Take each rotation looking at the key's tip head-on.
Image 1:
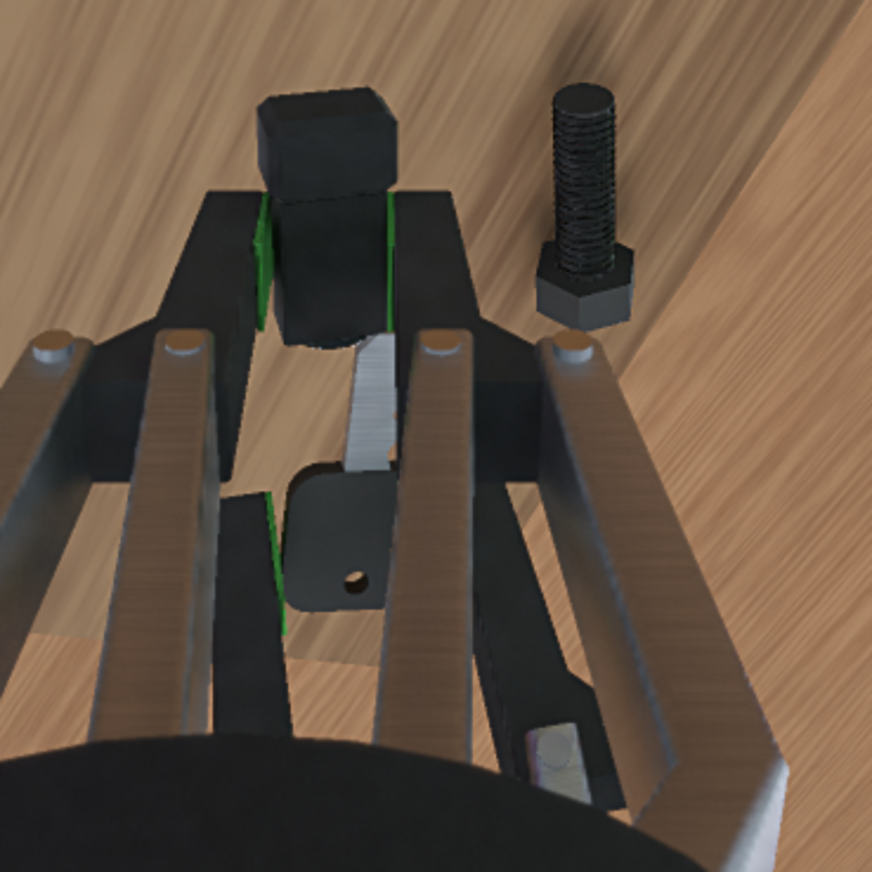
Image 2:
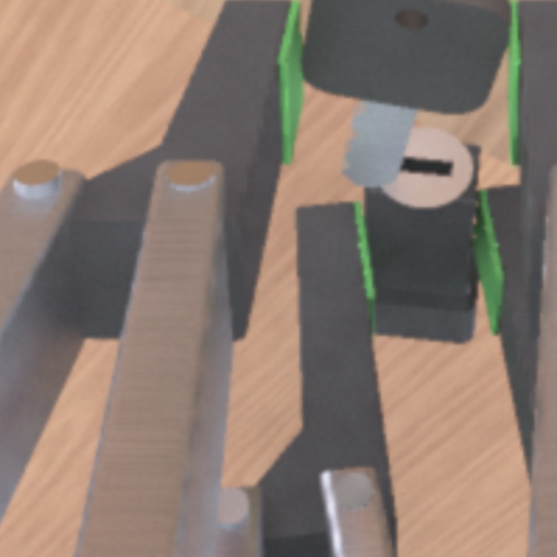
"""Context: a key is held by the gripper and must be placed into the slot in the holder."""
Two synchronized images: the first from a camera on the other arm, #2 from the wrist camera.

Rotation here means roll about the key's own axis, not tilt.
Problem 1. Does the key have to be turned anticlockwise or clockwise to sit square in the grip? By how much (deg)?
5° clockwise

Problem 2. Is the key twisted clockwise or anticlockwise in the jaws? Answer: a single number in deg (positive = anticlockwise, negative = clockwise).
+5
